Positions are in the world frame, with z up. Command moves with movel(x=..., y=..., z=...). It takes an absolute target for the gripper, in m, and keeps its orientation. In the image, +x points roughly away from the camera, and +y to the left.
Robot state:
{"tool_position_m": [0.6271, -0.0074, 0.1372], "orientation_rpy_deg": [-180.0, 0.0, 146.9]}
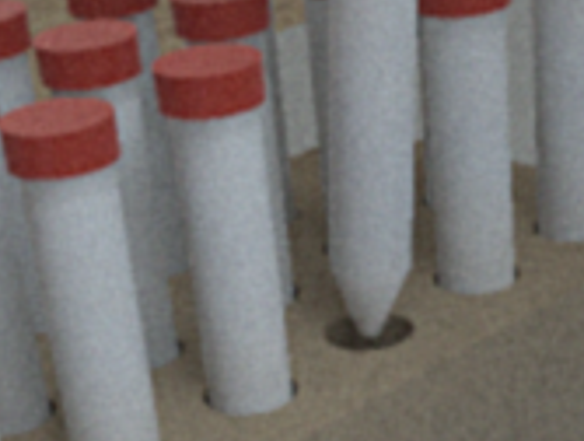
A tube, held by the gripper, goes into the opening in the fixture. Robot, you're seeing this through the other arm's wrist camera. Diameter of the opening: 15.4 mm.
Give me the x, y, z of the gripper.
[0.6271, -0.0074, 0.1372]
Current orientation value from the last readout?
[-180.0, 0.0, 146.9]
